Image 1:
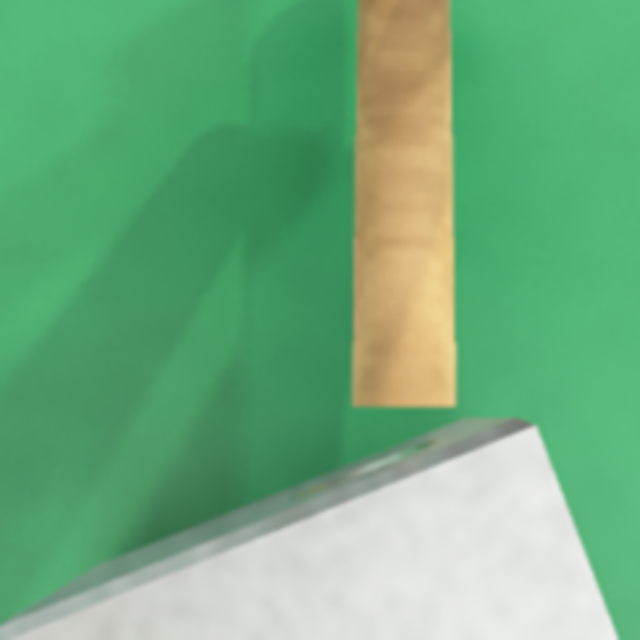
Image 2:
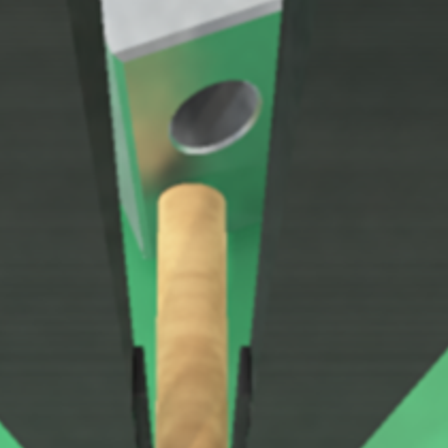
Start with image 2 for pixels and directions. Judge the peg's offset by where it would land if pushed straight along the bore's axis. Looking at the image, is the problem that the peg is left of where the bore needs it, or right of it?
It's left of it.

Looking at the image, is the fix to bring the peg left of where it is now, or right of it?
The fix is to bring it right.

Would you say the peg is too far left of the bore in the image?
Yes

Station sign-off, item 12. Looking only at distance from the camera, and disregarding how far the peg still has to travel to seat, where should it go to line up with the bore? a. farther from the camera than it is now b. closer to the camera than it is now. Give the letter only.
b

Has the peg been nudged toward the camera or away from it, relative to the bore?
Away from it

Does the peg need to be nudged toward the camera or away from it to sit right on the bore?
Toward it

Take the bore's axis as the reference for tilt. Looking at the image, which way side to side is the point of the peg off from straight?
Right
